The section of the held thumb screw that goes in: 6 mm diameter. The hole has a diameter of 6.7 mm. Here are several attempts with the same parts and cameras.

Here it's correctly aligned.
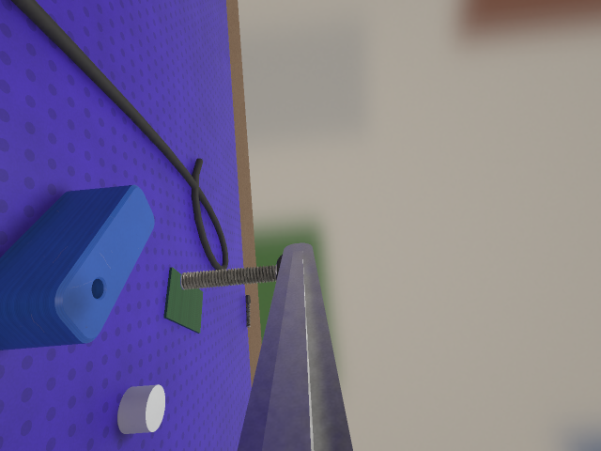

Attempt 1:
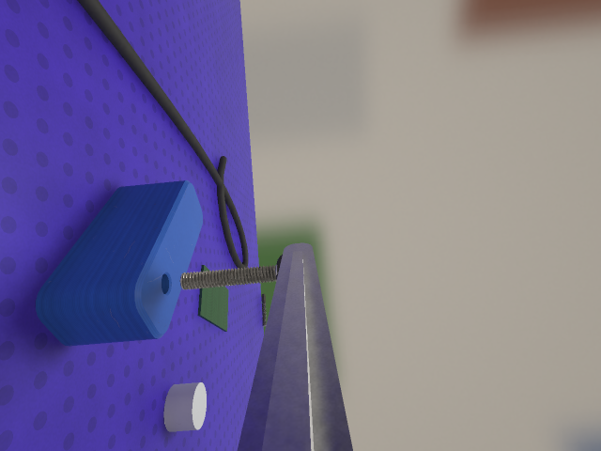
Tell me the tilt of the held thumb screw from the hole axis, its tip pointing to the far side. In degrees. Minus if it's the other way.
-0.5
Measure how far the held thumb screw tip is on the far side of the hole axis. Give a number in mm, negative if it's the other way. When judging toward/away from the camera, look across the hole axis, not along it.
-0.1
